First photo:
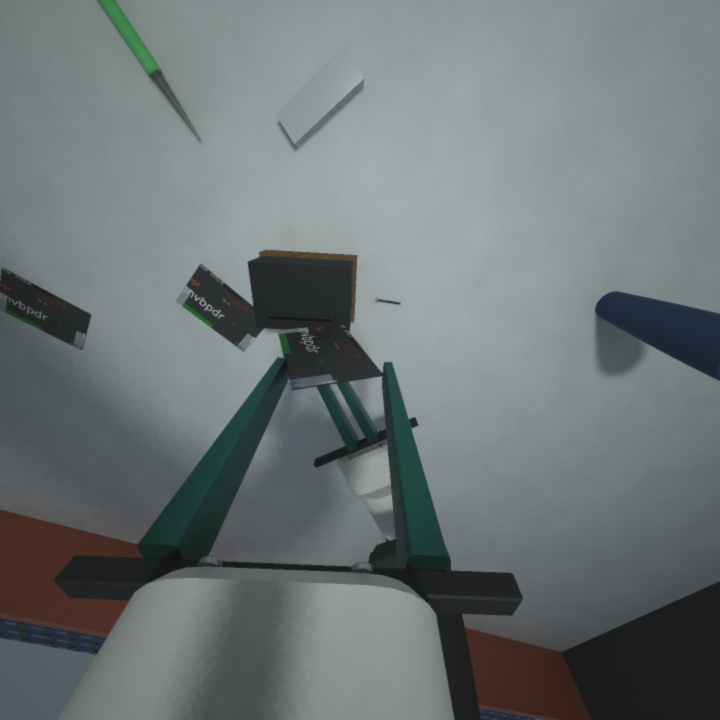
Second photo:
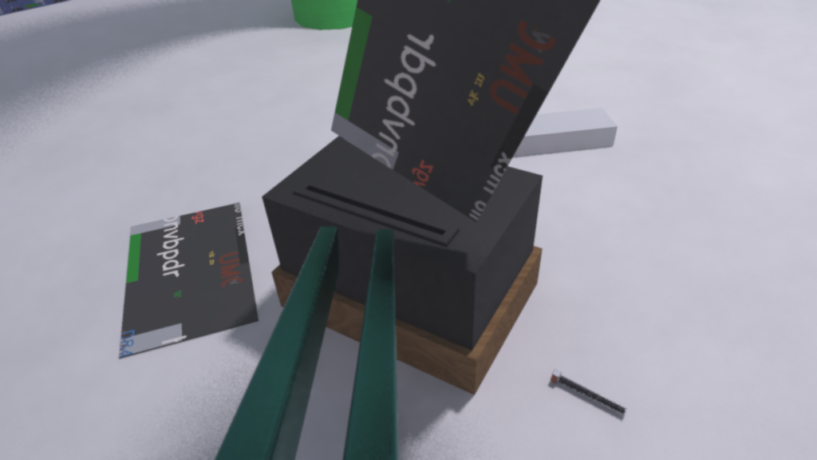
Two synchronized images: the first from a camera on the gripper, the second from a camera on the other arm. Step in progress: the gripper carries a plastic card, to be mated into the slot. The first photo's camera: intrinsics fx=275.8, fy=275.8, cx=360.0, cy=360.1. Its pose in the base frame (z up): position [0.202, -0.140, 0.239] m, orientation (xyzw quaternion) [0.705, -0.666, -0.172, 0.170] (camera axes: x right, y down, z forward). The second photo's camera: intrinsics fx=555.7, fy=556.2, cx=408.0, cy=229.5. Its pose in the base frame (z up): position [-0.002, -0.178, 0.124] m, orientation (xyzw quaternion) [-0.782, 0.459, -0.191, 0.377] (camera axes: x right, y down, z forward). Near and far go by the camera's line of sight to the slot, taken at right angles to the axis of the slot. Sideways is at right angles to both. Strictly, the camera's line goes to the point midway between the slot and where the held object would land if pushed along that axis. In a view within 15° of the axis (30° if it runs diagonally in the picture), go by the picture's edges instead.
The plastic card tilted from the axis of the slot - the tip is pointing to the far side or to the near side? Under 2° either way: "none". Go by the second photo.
Far side
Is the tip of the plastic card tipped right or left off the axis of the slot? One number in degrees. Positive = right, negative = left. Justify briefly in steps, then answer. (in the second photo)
Tip at (402,175)
50 mm back along its center line: (453,32)
If it were straight, that would be at (391,9)
The difference has a component of 58.0 px right
At about 4.06 px/mm, that's 58.0 / 4.06 = 14.3 mm
Its rear end leans asin(14.3 / 50) = 17° that way, so its tip points left
So: -17
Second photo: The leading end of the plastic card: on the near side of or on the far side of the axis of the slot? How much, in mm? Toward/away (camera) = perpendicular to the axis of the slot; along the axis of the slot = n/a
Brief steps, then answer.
The second photo: tip at (402,175), slot at (371,208)
The first photo: tip at (311,327), slot at (299,319)
Let g be the gap along the axis, d the offset away from the second photo's camera, and s the offset to the right in the second photo
s ≈ 10.9 mm
In the second photo it looks 9.3 mm out along the axis: 0.79 g + 0.61 d - 0.02 s = 9.3
In the first photo it looks 11.4 mm across the axis (right is positive): -0.92 d + 0.39 s = 11.4
Solving: g = 18.0 mm, d = -7.8 mm
So: Near side, 7.8 mm
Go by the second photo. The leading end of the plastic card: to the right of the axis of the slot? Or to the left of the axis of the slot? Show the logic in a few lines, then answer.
Tip at (402,175), slot at (371,208)
Gap along the axis ≈ 17.9 mm
Pushed straight in, it lands at (405,220)
Its miss has a component of 32.5 px right
Scale that way ≈ 3.0 px/mm
Offset = 32.5 / 3.0 = 10.8 mm
So: Right
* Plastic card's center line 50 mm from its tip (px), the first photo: (325,354)
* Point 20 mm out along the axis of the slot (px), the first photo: (294,327)
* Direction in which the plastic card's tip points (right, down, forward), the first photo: [-0.33, -0.46, 0.82]
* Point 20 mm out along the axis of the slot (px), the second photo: (365,158)
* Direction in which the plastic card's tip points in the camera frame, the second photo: [-0.26, 0.61, 0.75]
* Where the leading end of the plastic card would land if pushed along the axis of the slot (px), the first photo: (315,320)
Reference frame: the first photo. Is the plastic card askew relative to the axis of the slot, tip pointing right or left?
Left
